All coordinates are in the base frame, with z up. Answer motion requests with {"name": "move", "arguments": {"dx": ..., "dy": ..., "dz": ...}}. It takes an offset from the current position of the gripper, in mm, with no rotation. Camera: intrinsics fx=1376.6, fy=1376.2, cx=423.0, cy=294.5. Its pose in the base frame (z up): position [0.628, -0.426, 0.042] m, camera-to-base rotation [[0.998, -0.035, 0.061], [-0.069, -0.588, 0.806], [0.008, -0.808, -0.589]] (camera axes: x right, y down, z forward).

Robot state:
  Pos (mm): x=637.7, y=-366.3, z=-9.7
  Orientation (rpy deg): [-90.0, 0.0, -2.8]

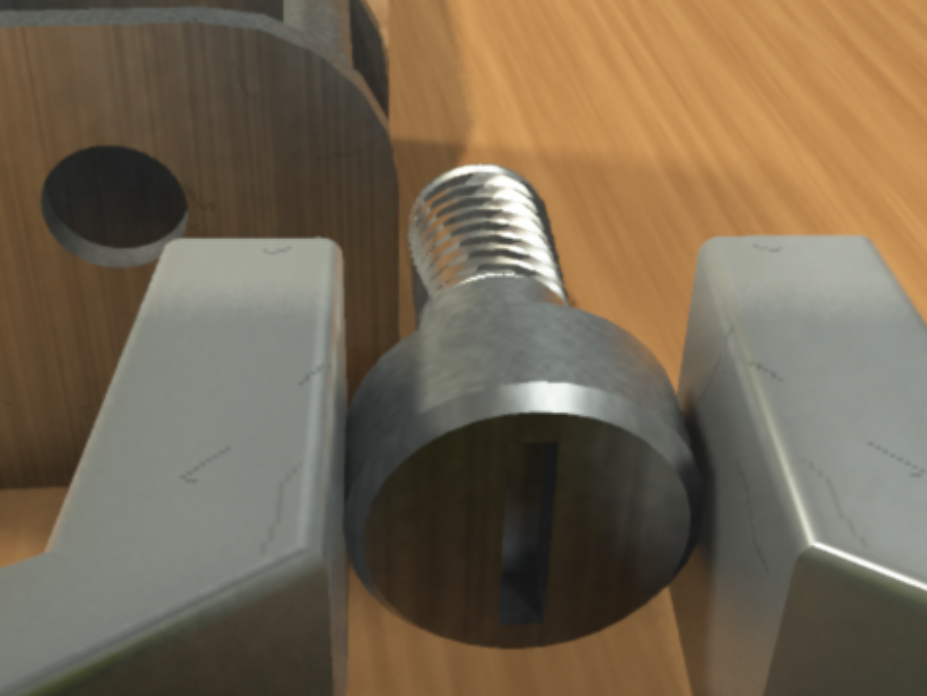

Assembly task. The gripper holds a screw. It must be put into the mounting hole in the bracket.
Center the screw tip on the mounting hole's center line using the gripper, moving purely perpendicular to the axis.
{"name": "move", "arguments": {"dx": -25.6, "dy": 0.0, "dz": 0.1}}
